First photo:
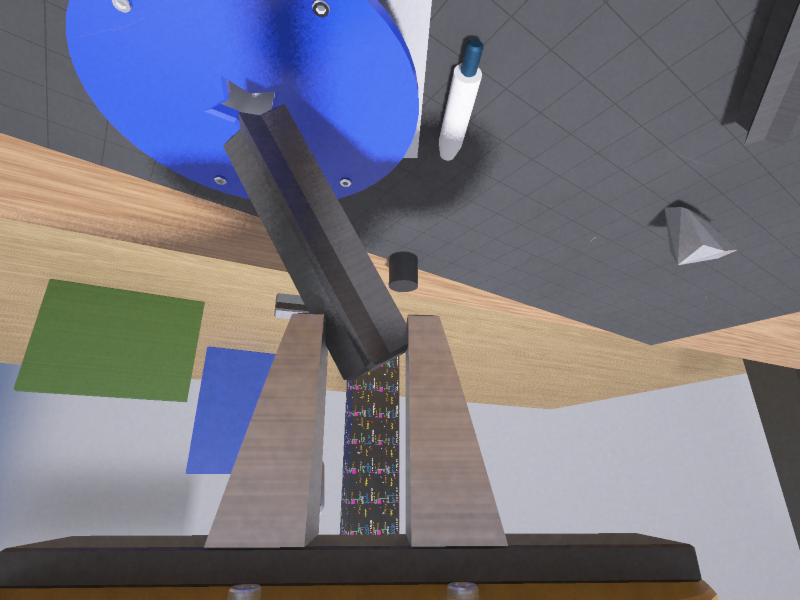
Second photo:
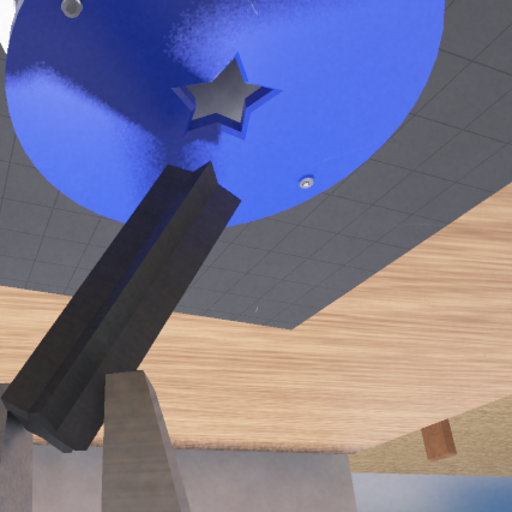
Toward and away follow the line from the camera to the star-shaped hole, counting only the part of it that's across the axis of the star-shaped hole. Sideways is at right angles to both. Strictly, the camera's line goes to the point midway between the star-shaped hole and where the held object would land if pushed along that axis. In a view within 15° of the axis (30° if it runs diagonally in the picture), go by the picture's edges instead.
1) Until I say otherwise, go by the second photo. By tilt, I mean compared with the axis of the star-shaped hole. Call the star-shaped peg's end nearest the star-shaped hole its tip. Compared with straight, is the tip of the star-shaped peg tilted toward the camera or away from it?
The tip is tilted 10° away from the camera.

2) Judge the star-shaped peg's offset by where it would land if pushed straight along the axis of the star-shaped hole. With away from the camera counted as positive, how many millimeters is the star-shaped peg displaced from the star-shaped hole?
9.5 mm

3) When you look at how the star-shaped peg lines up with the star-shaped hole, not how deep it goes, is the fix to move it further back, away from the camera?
No

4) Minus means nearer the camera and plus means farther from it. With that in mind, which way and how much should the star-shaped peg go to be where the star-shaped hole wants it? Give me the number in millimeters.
-9.5 mm

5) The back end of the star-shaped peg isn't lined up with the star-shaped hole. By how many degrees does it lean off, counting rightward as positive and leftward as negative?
-29°

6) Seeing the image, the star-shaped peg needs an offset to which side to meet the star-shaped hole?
The right

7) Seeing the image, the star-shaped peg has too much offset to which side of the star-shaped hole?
The left
